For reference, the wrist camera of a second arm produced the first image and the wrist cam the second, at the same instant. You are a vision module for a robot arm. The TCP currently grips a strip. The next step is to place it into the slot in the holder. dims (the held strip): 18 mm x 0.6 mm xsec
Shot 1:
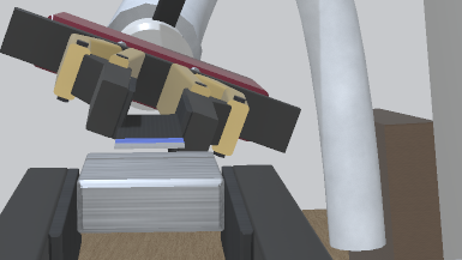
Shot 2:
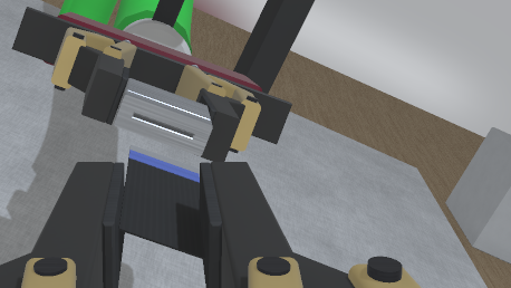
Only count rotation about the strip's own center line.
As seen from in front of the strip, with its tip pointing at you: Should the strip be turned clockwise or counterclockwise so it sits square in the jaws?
clockwise
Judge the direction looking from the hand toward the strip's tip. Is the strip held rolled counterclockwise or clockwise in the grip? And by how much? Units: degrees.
20° clockwise
